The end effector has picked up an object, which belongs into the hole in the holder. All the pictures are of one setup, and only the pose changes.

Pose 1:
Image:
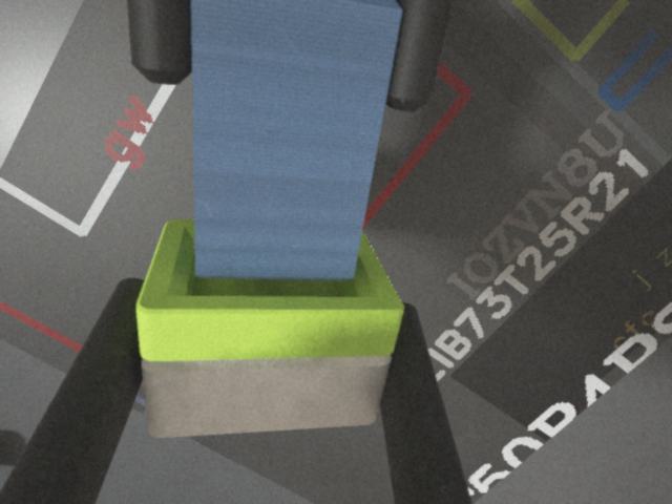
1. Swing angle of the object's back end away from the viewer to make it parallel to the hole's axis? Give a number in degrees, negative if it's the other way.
0

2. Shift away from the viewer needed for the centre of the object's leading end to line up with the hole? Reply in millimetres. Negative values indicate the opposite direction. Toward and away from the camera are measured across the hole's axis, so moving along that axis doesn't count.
0

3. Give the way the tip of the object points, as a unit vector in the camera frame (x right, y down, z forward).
[-0.14, 0.88, 0.46]

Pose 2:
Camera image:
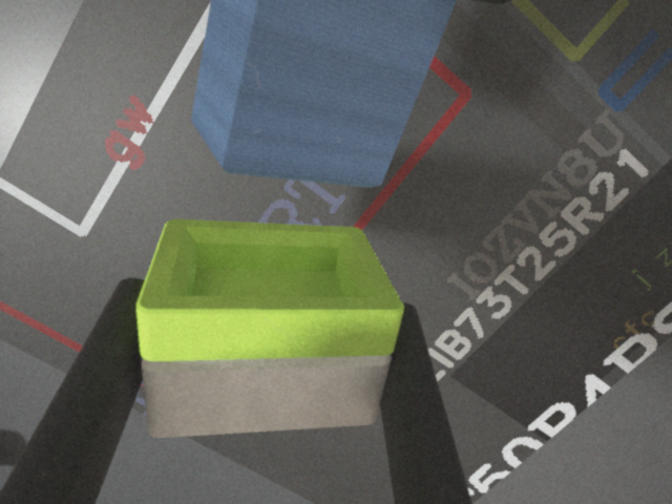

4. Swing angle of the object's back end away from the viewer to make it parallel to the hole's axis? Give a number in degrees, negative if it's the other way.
3

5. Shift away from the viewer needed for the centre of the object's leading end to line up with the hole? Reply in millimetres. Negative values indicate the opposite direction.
2

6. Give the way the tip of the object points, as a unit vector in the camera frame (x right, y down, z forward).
[-0.32, 0.82, 0.47]
